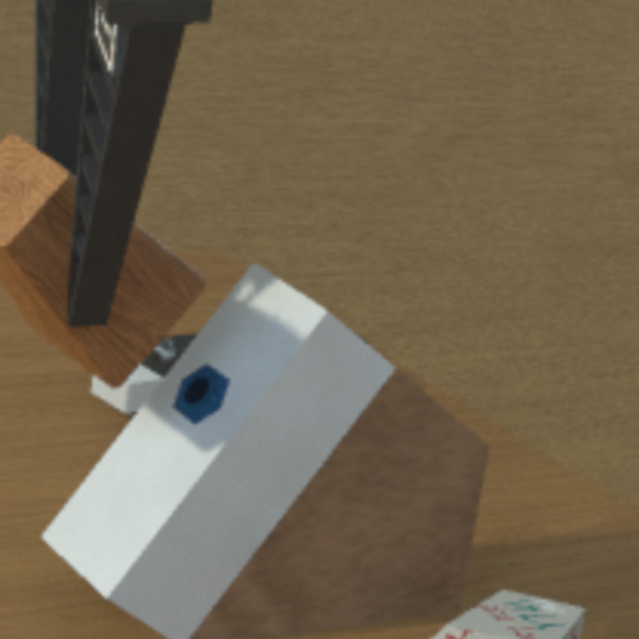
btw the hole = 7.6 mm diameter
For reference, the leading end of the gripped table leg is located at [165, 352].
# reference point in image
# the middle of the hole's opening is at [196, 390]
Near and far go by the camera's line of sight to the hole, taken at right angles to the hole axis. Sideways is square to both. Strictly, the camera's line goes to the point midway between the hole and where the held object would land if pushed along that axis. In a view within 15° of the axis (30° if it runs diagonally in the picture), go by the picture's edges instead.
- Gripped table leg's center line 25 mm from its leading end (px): [116, 301]
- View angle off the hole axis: 53 degrees
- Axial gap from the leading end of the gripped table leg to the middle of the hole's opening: 7.1 mm
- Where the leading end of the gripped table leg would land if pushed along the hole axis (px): [184, 367]
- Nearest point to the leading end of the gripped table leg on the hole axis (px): [177, 375]

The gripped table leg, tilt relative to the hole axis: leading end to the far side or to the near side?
Far side

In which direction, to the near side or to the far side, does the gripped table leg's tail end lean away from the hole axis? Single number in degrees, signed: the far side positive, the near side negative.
-15

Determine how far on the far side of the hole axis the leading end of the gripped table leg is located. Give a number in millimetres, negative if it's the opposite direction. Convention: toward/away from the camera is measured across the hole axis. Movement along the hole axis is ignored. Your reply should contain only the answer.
9.3

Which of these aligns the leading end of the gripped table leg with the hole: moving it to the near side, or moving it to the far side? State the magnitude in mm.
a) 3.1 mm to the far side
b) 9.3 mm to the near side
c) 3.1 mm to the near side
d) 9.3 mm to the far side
b
